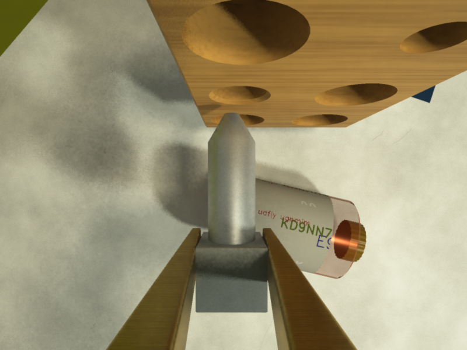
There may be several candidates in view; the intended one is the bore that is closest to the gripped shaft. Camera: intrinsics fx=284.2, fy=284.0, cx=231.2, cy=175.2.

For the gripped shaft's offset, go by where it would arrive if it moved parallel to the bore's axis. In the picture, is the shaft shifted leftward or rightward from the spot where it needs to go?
It's shifted leftward.

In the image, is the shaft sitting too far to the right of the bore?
No

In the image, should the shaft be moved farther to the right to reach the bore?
Yes

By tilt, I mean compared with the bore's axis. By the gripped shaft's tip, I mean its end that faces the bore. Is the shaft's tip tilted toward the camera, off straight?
Yes.

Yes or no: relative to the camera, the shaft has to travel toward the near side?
Yes
